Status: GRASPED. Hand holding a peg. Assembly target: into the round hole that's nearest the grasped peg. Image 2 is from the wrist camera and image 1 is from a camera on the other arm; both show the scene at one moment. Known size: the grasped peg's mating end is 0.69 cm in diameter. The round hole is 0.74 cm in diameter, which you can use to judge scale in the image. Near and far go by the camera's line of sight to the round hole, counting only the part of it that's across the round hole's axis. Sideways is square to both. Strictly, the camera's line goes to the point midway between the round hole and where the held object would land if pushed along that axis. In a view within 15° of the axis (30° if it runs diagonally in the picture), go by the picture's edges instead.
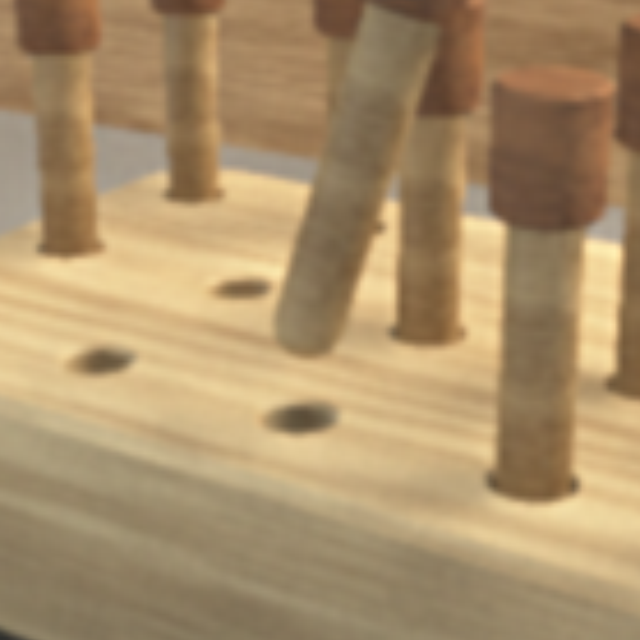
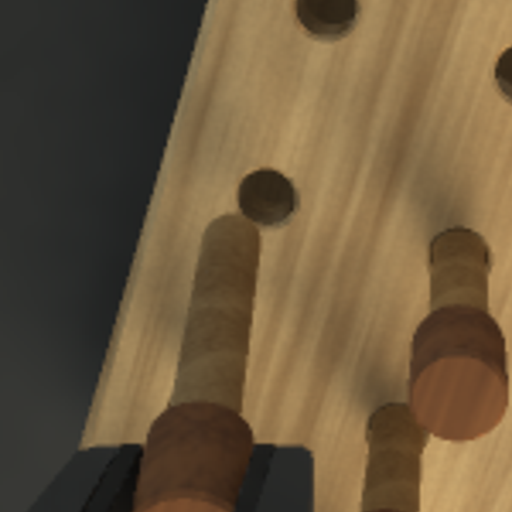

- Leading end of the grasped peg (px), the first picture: [298, 354]
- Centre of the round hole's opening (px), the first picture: [297, 415]
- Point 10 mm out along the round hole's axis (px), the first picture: [296, 320]
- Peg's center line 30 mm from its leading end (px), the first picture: [392, 54]
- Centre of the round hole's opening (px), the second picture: [265, 198]
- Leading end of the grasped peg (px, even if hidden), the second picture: [234, 225]
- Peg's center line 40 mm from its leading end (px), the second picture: [194, 482]
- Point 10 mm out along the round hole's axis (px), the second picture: [252, 225]
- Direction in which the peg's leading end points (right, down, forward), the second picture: [-0.07, -0.50, 0.87]
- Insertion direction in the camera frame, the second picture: [0.00, -0.24, 0.97]
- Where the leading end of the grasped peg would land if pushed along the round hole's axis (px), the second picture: [245, 205]
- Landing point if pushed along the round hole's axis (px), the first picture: [298, 427]
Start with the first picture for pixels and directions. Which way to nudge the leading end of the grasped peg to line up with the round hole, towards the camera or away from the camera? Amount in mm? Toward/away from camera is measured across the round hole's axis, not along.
Away, 2.8 mm
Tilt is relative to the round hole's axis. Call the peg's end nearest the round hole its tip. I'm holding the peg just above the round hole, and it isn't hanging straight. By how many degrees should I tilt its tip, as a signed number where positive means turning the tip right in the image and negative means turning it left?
16°
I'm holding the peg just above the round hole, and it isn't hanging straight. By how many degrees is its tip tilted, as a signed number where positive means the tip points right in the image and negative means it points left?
-16°
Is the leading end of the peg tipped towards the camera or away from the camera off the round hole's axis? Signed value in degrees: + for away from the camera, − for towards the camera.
0
